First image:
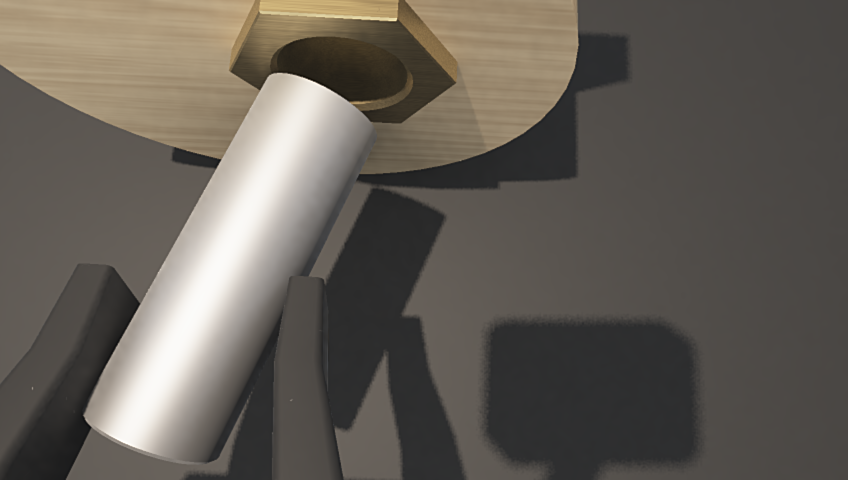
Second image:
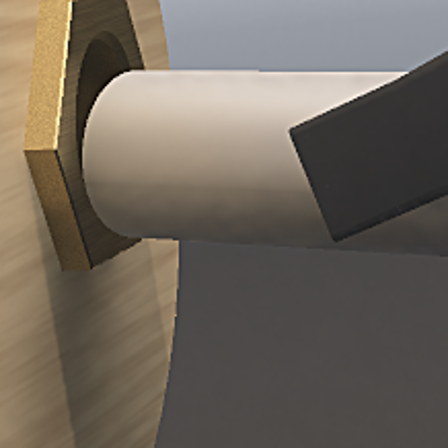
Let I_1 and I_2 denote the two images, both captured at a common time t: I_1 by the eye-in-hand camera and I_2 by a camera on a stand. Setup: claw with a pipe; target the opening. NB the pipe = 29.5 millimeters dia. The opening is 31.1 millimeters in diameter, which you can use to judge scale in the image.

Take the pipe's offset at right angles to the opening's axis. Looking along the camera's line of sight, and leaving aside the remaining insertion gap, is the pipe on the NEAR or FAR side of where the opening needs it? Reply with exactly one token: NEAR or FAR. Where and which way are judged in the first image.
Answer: FAR
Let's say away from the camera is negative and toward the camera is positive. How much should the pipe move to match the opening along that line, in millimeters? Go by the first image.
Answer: +5.5 mm
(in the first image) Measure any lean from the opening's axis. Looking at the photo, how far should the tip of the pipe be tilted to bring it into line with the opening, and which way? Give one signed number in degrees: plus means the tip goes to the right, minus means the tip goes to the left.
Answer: -20.6°
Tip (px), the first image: [322, 111]
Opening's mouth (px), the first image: [342, 78]
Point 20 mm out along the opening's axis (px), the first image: [335, 156]
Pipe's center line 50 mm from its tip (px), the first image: [224, 297]
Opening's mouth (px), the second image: [108, 126]
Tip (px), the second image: [135, 154]
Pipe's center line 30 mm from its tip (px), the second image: [268, 158]
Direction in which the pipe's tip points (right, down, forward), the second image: [-0.73, -0.18, 0.66]
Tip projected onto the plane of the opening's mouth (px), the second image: [101, 156]
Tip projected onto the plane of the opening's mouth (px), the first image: [324, 86]
